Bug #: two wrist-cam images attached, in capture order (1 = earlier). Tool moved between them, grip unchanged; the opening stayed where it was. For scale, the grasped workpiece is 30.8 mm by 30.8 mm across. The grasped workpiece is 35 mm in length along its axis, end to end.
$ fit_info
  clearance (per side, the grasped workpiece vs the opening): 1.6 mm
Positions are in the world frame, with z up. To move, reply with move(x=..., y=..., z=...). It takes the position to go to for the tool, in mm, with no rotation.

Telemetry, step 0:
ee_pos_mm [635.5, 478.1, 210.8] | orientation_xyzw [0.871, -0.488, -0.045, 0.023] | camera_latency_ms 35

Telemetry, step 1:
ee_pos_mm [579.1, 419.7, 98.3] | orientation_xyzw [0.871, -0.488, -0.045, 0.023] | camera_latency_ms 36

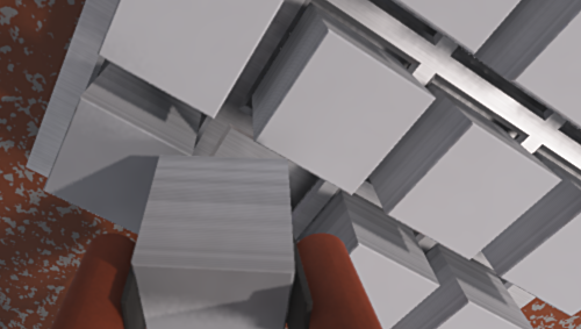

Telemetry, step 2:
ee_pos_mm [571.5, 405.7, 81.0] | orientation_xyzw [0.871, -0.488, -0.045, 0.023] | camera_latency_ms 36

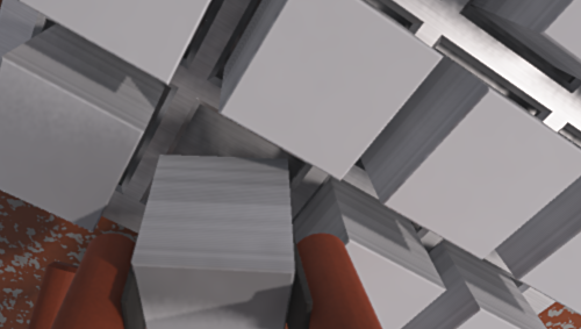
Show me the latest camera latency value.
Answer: 36 ms
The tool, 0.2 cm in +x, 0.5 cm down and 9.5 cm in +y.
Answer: move(x=573.5, y=500.7, z=76.0)
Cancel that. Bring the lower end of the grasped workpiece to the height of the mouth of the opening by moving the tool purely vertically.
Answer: move(x=571.5, y=405.7, z=69.0)
